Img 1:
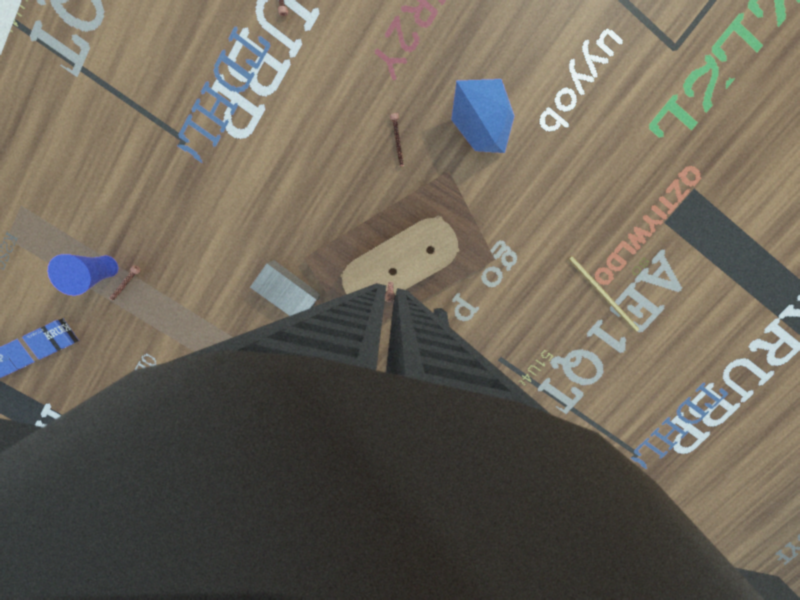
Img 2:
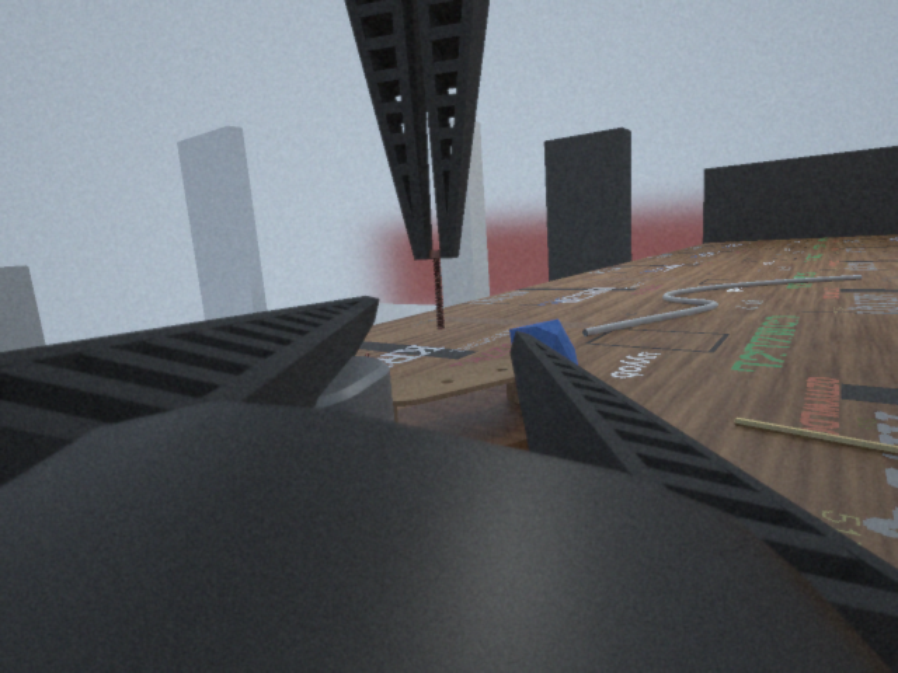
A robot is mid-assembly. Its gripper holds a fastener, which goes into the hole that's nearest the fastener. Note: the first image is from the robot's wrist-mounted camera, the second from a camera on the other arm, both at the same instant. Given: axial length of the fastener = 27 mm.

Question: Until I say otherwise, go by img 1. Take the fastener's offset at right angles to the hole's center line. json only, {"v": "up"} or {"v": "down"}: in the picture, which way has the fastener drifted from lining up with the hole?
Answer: {"v": "down"}
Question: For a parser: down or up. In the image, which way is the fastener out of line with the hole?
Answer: down
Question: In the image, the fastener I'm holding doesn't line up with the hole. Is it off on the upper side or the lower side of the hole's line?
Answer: lower
